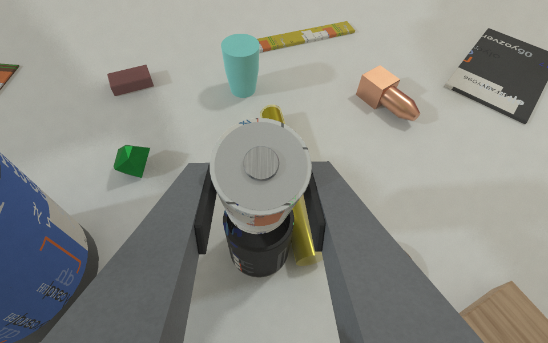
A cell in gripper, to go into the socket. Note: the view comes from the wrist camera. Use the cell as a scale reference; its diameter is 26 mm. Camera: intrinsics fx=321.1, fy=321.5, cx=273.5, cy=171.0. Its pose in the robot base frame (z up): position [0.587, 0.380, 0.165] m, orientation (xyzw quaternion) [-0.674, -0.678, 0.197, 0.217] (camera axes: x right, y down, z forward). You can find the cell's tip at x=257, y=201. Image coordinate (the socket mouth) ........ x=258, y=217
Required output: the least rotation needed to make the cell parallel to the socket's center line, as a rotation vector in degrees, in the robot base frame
[2, -18, 0]
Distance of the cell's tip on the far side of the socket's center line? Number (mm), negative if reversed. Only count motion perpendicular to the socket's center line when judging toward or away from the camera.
0
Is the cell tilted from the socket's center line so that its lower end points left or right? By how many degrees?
Left, 1°
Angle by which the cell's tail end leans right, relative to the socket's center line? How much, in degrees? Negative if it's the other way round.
+1
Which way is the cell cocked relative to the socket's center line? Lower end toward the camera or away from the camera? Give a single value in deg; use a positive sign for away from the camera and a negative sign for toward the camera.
+18
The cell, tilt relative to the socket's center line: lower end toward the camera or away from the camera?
Away
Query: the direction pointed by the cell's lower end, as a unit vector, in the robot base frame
[-0.31, -0.04, -0.95]
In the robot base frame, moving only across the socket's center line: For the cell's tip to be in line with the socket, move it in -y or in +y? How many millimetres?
0 mm
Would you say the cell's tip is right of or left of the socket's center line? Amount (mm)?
0 mm
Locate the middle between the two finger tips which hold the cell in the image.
x=259, y=173
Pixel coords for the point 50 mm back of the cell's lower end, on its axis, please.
x=261, y=164
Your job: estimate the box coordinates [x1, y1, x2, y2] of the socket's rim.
[227, 190, 289, 247]
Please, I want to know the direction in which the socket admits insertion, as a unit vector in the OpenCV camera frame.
[-0.03, 0.56, 0.83]
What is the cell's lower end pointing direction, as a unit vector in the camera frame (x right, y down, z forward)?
[-0.07, 0.28, 0.96]
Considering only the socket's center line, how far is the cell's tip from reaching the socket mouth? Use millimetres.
15 mm
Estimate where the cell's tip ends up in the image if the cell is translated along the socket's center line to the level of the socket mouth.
x=258, y=217
